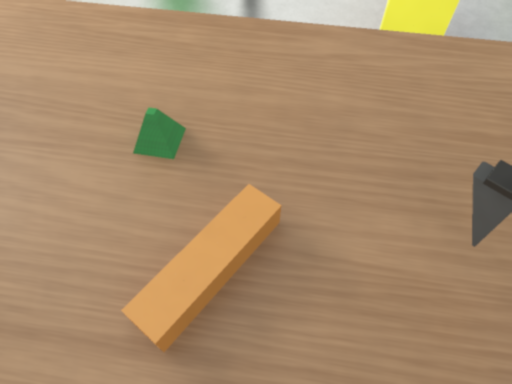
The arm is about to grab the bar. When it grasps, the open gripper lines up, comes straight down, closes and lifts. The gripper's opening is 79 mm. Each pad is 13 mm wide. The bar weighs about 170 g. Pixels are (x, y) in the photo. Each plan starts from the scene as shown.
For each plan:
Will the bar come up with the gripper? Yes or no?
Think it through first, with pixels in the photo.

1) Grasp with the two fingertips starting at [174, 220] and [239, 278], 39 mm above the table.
Way in: clear.
Between the pads: nothing. They close 8 mm short of it.
Answer: No

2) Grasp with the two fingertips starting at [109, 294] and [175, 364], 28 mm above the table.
Way in: clear.
The fingers overlap it by 4 mm from their tips.
Width at the pads: 39 mm
Once gripped, the pads press on it head-on.
Weight: about 170 g
Center of mass: [209, 261], 76 mm horizontally from the middle of where it's gripped
The pads can hold that.
Answer: Yes
